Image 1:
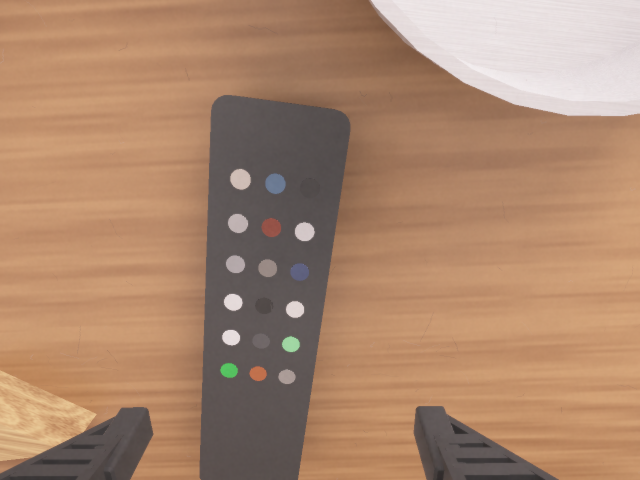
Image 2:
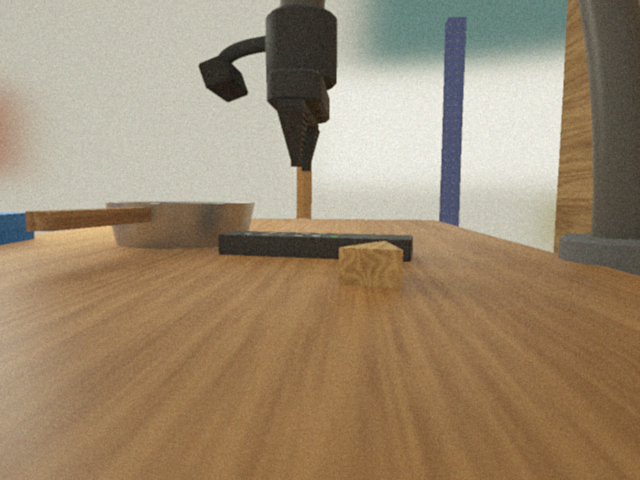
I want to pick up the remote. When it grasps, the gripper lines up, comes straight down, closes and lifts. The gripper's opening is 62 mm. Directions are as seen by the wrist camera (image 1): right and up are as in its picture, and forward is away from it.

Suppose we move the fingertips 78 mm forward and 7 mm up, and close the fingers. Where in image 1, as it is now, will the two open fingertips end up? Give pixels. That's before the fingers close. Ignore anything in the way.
(230, 321) and (371, 320)

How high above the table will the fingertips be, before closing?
3 mm

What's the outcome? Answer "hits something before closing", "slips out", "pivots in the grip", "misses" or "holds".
hits something before closing
